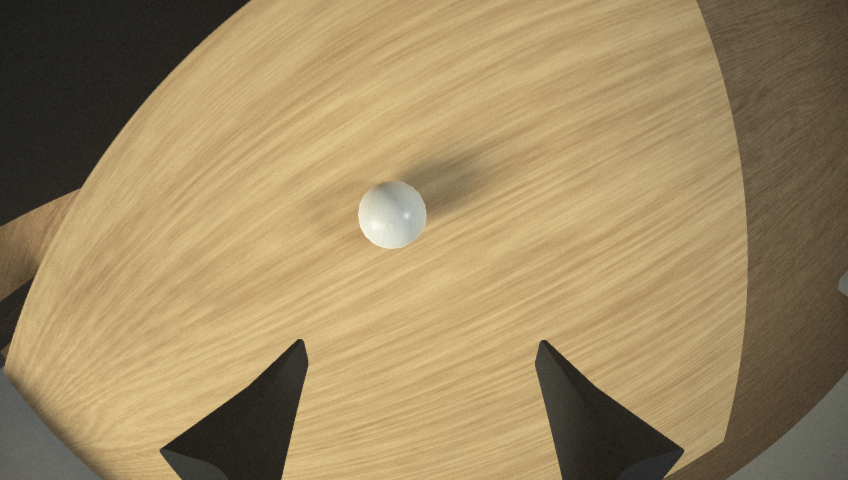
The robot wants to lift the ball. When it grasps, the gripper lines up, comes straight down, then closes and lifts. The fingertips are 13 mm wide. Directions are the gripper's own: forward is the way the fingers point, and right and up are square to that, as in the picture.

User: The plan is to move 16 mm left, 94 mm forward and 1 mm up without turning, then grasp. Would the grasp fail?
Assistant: Yes

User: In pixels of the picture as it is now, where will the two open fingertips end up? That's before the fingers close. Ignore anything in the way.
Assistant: [323, 247] and [467, 248]

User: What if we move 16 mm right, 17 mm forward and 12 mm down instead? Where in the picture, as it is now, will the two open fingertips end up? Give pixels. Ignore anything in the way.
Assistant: [356, 348] and [556, 345]

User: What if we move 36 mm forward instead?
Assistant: [327, 300] and [516, 301]
